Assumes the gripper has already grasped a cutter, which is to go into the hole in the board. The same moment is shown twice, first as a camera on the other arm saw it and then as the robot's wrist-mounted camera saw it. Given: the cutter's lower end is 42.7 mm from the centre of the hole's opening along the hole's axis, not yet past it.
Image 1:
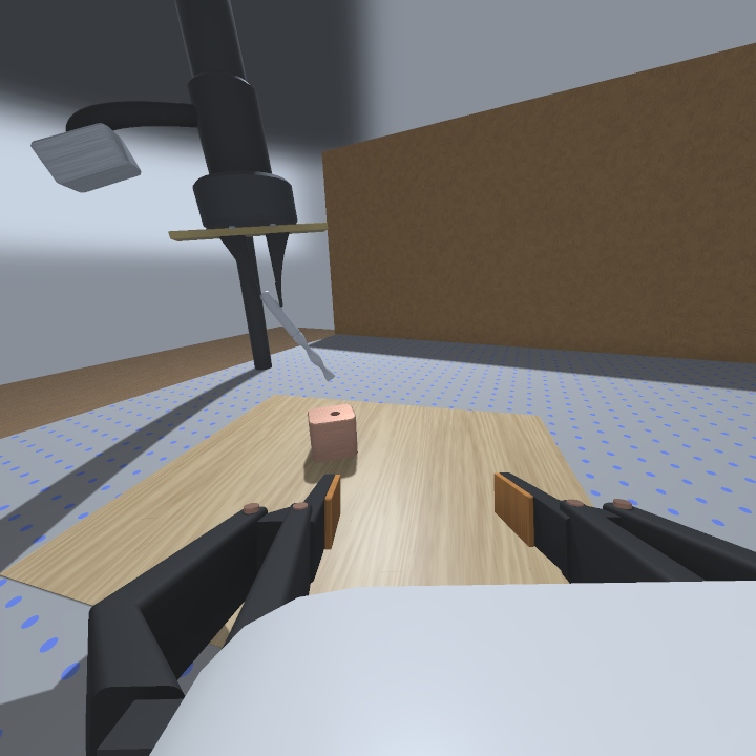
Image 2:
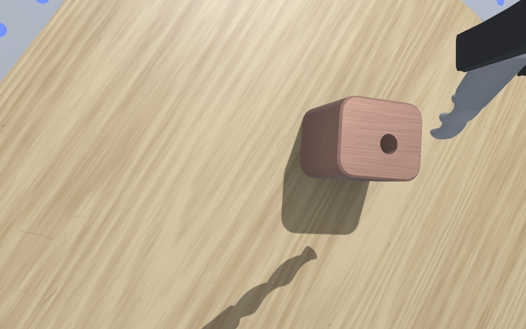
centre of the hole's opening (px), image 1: [335, 413]
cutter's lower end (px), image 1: [331, 378]
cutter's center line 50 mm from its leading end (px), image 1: [303, 343]
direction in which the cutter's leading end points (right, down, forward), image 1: [0.55, 0.76, 0.33]
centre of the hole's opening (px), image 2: [388, 144]
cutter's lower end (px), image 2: [442, 133]
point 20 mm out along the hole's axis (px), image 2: [412, 141]
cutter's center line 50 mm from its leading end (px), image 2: [464, 105]
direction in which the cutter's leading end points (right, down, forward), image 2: [0.21, 0.14, 0.97]
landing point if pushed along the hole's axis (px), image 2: [387, 140]
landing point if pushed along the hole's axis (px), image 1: [334, 413]
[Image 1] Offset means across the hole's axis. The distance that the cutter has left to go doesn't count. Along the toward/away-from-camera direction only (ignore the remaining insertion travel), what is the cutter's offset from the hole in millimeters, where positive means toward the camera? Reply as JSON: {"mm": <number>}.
{"mm": -1.7}
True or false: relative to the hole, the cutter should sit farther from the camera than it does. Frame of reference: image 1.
False
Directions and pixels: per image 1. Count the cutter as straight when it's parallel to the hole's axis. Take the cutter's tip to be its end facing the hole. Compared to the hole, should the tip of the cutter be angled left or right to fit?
Left.
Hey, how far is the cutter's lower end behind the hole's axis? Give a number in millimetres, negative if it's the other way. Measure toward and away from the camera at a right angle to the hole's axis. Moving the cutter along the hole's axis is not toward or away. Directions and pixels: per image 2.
-0.4
